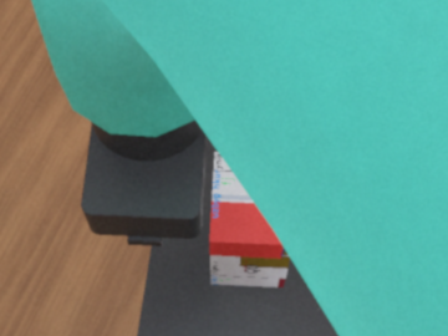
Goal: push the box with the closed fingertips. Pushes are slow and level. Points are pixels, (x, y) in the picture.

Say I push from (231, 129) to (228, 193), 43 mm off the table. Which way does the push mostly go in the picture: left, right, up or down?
down

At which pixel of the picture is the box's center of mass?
(250, 222)

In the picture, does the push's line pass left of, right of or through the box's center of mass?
Left of it

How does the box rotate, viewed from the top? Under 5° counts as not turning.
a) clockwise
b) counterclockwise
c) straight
b
